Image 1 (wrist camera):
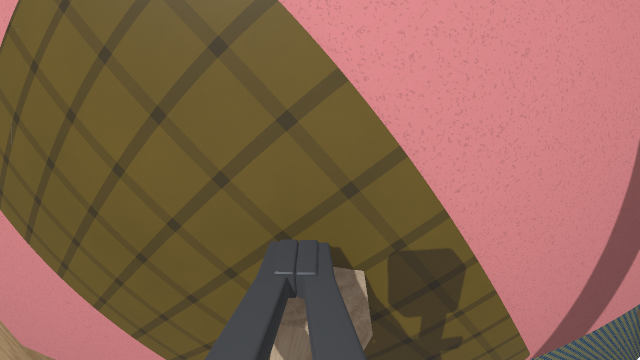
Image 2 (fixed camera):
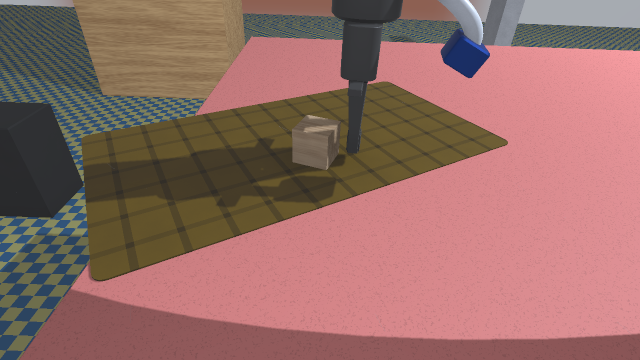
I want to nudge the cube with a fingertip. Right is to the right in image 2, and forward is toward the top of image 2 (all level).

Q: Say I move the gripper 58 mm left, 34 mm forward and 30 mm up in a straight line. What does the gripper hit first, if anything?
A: The cube
